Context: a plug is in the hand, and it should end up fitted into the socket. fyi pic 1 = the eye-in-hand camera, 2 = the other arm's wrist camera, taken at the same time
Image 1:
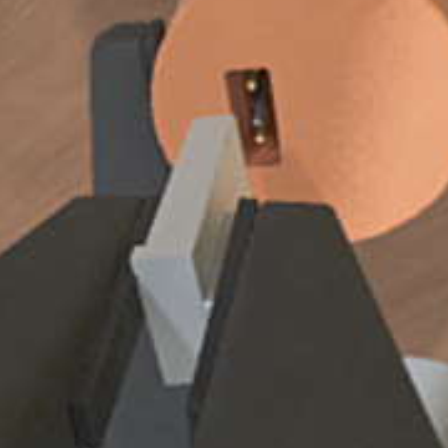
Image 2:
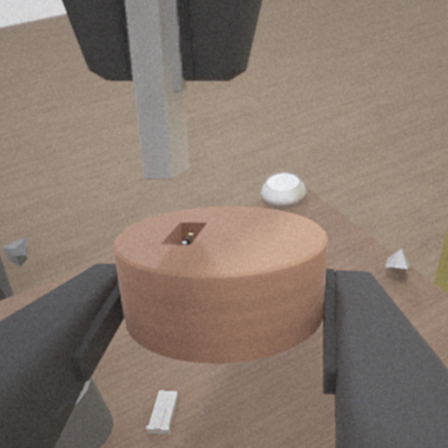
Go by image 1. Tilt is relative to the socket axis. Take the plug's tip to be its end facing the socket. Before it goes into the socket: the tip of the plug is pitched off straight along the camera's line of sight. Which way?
Away from the lens
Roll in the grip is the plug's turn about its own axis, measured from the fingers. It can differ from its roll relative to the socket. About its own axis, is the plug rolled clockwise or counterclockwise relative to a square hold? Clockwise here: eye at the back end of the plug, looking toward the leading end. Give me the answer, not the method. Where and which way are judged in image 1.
Counterclockwise
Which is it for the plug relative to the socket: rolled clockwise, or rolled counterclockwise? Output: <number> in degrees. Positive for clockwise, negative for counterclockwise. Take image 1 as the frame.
-2
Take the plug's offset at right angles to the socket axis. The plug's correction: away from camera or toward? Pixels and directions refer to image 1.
Toward the camera.
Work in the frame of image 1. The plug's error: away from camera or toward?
Away from the camera.
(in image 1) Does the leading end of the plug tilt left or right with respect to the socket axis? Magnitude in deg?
1° right
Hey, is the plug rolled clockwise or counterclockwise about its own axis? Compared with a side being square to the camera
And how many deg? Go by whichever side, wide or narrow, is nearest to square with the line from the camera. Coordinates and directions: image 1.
25° counterclockwise
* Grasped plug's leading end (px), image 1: (223, 166)
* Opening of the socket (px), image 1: (254, 119)
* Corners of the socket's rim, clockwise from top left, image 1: (223, 70), (269, 67), (283, 165), (240, 168)
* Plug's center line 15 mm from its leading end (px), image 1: (203, 236)
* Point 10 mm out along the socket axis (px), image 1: (244, 161)
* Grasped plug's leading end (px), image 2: (167, 173)
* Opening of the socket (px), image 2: (185, 232)
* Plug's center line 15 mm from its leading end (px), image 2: (160, 81)
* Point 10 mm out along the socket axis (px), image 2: (180, 179)
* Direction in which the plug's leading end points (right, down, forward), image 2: [0.00, 0.91, 0.42]
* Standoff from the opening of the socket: 10.9 mm
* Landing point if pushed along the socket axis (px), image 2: (173, 232)
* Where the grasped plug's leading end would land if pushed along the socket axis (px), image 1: (236, 120)
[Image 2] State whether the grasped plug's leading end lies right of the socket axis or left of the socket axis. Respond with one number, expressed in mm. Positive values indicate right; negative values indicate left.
-2.2
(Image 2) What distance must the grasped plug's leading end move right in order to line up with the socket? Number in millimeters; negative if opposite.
2.2
